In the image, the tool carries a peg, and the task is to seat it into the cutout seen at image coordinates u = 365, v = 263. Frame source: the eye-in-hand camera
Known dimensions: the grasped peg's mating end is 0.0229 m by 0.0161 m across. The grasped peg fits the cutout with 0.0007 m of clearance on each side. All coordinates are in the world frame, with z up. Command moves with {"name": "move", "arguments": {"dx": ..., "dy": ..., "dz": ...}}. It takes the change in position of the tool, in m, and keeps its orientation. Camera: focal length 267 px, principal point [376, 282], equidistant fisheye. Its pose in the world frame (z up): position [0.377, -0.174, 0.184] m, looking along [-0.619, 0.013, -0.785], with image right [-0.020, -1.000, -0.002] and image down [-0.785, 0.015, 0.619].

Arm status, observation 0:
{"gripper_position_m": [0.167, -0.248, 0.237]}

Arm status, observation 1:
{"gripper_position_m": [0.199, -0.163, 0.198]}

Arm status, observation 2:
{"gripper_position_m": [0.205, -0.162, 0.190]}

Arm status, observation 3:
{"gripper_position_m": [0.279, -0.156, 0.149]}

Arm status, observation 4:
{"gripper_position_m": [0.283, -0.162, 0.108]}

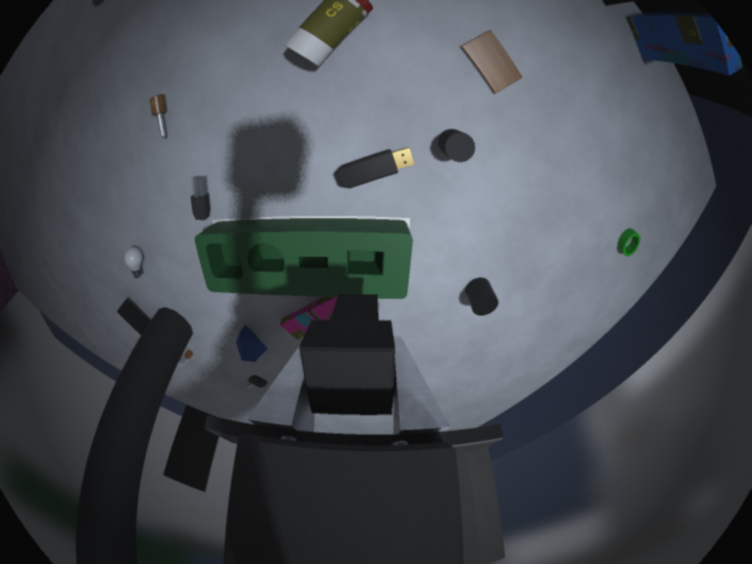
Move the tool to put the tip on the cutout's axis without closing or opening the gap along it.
{"name": "move", "arguments": {"dx": 0.012, "dy": -0.003, "dz": -0.002}}
